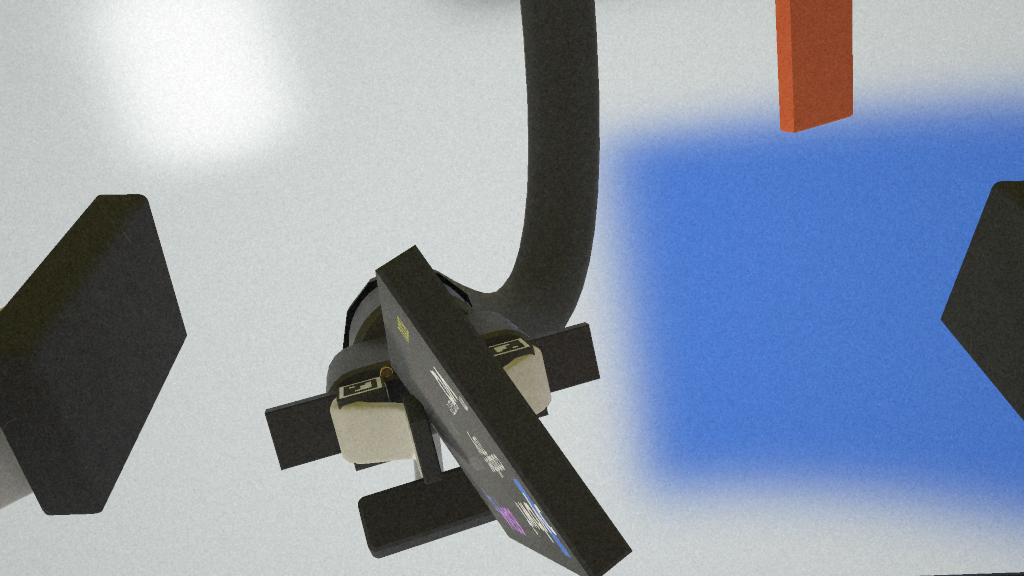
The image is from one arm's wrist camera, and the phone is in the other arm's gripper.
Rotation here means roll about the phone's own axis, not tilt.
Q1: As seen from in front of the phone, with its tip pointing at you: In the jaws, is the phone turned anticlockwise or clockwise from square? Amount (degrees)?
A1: Anticlockwise, 19°

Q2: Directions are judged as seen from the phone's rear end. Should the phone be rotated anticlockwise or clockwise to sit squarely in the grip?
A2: Anticlockwise
